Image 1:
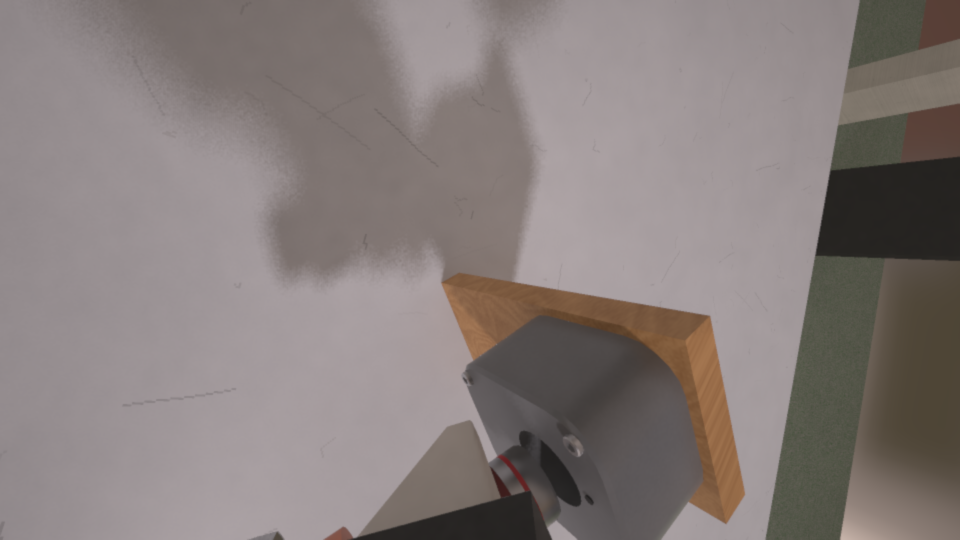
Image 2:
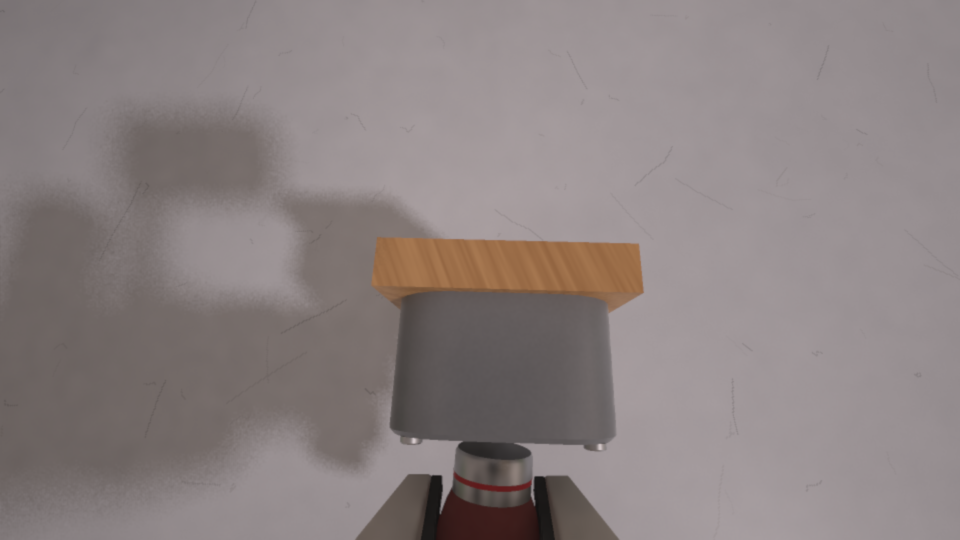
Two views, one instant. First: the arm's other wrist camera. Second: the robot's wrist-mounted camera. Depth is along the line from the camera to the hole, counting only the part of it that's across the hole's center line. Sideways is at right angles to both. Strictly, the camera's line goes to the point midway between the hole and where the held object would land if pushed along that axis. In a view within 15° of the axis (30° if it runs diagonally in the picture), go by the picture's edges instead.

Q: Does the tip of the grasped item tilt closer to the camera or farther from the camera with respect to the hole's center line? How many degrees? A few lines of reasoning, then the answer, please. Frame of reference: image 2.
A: Tip at (494, 448)
10 mm back along its center line: (490, 500)
If it were straight, that would be at (493, 501)
The difference has a component of 1.3 px farther from the camera
At about 1.39 px/mm, that's 1.3 / 1.39 = 0.9 mm
Its rear end leans asin(0.9 / 10) = 5° that way, so its tip points closer to the camera
=> 5° closer
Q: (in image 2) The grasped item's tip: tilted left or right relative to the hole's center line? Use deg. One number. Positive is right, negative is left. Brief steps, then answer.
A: Tip at (494, 448)
10 mm back along its center line: (490, 500)
If it were straight, that would be at (493, 501)
The difference has a component of 2.9 px left
At about 4.81 px/mm, that's 2.9 / 4.81 = 0.6 mm
Its rear end leans asin(0.6 / 10) = 3° that way, so its tip points right
=> 3
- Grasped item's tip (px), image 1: (536, 479)
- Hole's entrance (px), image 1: (547, 467)
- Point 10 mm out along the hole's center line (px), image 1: (515, 499)
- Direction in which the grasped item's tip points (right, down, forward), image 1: [0.84, -0.37, 0.40]
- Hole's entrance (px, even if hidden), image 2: (494, 430)
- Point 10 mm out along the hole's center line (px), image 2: (493, 481)
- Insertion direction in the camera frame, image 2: [0.03, -0.95, 0.30]
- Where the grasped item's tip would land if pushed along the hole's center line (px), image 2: (494, 430)
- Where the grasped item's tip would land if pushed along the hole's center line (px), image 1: (548, 467)
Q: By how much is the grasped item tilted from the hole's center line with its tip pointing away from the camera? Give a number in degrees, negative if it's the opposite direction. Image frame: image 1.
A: -1
